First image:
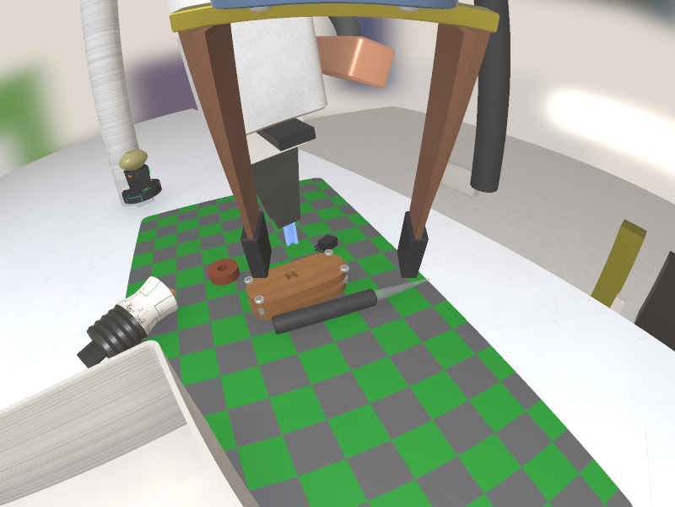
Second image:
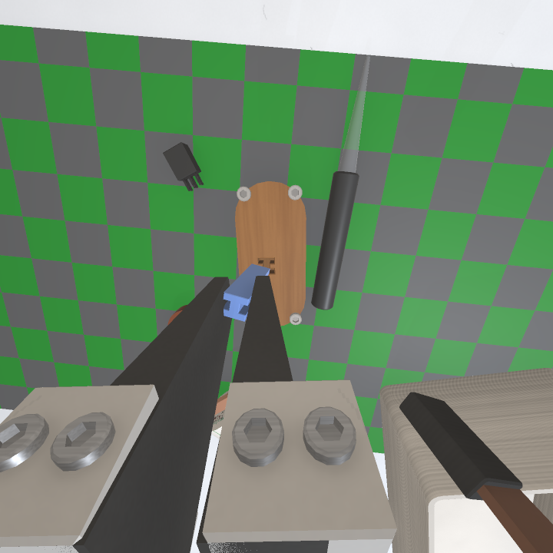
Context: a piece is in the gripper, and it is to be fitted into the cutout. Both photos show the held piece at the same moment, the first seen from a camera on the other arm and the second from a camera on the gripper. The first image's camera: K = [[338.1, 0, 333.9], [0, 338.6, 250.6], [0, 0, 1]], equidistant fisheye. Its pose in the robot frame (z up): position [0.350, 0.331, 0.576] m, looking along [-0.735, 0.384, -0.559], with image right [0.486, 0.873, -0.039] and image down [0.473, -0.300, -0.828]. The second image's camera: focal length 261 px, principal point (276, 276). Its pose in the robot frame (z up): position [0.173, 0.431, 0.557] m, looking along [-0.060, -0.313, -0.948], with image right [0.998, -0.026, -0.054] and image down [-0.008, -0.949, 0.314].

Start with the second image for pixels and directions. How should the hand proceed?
Tilt the piece's rear end 6° right and 3° closer to the camera, pivoting on its leading end. Twist it 14° counterclockwise, as seen from its rear end. Move the piece 1.7 mm right and 3.5 mm farther from the camera. Then push it straight in.

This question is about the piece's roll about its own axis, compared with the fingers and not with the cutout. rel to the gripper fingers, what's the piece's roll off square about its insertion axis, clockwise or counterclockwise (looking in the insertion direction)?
clockwise

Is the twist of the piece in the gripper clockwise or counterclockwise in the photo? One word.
clockwise
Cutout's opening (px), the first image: (291, 274)
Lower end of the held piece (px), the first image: (291, 242)
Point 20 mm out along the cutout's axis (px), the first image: (288, 252)
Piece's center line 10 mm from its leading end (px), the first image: (289, 229)
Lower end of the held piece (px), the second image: (259, 274)
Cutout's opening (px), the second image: (266, 266)
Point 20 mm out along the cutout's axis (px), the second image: (262, 278)
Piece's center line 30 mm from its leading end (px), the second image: (237, 303)
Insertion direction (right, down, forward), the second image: [0.05, -0.31, 0.95]
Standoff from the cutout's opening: 26.7 mm
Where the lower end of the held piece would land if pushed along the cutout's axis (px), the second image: (265, 259)
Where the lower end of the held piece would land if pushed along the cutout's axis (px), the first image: (295, 272)

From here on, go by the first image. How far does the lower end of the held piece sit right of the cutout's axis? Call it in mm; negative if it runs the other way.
3.6
